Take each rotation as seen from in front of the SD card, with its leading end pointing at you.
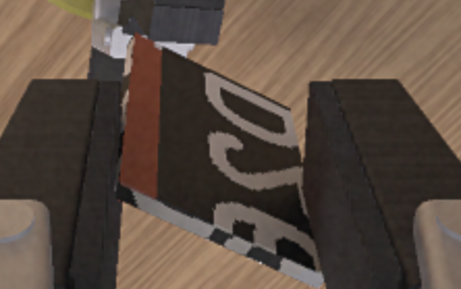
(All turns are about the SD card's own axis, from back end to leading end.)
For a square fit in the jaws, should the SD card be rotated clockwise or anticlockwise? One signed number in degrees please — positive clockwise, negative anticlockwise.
29
